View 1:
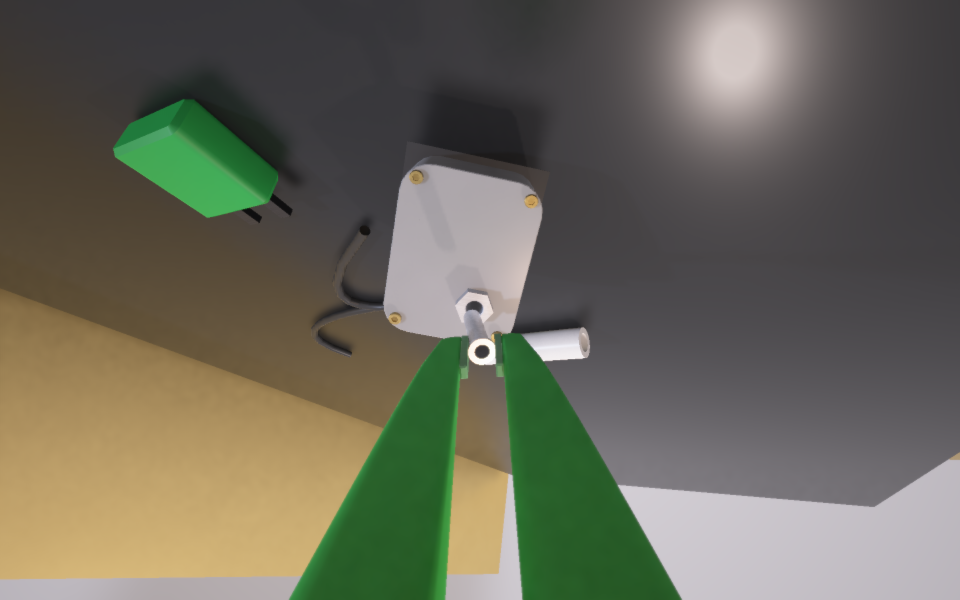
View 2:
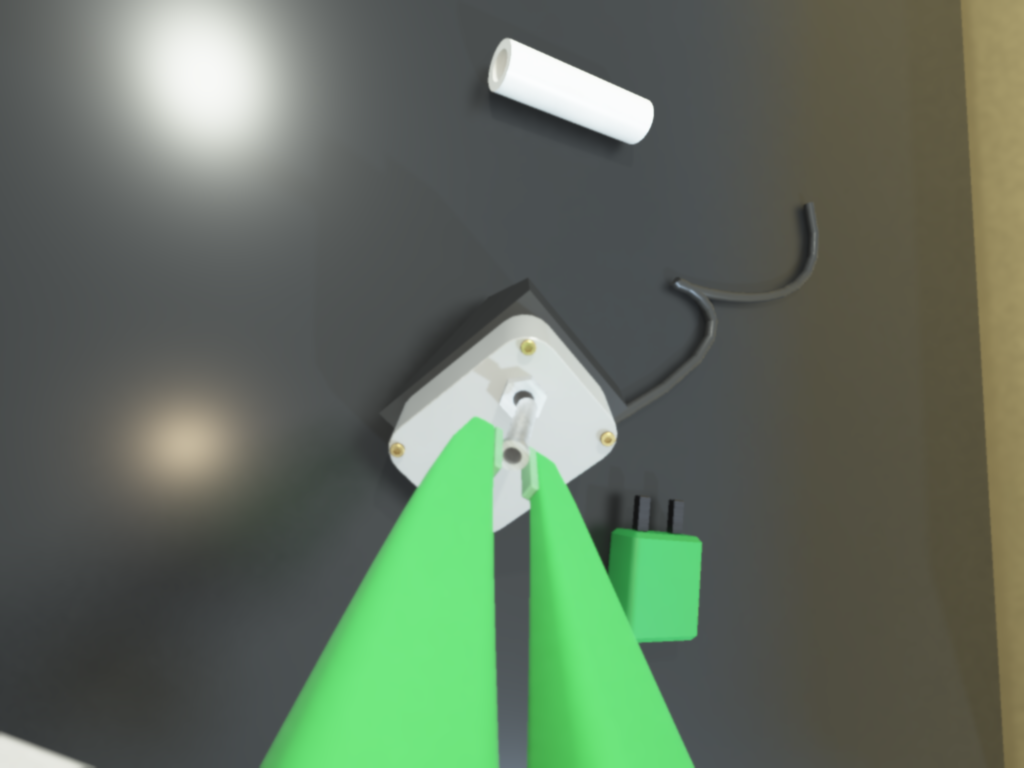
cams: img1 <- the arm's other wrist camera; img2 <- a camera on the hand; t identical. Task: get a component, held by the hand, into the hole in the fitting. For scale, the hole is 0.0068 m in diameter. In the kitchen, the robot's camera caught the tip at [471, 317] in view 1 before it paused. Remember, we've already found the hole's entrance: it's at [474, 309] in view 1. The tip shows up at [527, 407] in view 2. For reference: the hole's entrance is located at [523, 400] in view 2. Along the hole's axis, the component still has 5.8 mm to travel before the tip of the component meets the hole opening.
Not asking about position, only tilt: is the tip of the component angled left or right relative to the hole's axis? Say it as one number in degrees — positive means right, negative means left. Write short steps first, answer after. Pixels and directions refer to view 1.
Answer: Tip at [471, 317]
30 mm back along its center line: [482, 351]
If it were straight, that would be at [470, 359]
The difference has a component of 11.6 px right
At about 3.15 px/mm, that's 11.6 / 3.15 = 3.7 mm
Its rear end leans asin(3.7 / 30) = 7° that way, so its tip points left
Answer: -7
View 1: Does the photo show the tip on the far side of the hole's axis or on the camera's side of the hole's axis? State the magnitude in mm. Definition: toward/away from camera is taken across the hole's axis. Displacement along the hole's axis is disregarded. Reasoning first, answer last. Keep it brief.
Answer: View 1: tip at [471, 317], hole at [474, 309]
View 2: tip at [527, 407], hole at [523, 400]
Let g be the gap along the axis, d the offset away from view 1's camera, and s the offset to the right in view 1
s ≈ -0.8 mm
In view 1 it looks 3.3 mm out along the axis: 0.42 g + 0.91 d = 3.3
In view 2 it looks 2.2 mm out along the axis: 0.41 g - 0.66 d - 0.63 s = 2.2
Solving: g = 5.7 mm, d = 1.0 mm
Answer: 1.0 mm to the far side
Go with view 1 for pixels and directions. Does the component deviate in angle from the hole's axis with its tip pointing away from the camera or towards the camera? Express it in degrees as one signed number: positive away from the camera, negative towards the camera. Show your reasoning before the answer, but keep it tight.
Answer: Tip at [471, 317]
30 mm back along its center line: [482, 351]
If it were straight, that would be at [470, 359]
The difference has a component of 7.7 px towards the camera
At about 2.74 px/mm, that's 7.7 / 2.74 = 2.8 mm
Its rear end leans asin(2.8 / 30) = 5° that way, so its tip points away from the camera
Answer: 5
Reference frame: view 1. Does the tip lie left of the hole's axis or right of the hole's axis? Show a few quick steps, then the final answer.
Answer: Tip at [471, 317], hole at [474, 309]
Gap along the axis ≈ 5.8 mm
Pushed straight in, it lands at [472, 311]
Its miss has a component of 2.0 px left
Scale that way ≈ 2.57 px/mm
Offset = 2.0 / 2.57 = 0.8 mm
Answer: Left
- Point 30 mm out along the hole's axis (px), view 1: [472, 347]
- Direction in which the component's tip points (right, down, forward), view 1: [-0.13, -0.30, 0.95]
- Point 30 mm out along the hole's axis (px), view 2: [525, 446]
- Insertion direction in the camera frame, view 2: [0.00, -0.39, 0.92]
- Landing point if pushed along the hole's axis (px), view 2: [526, 399]
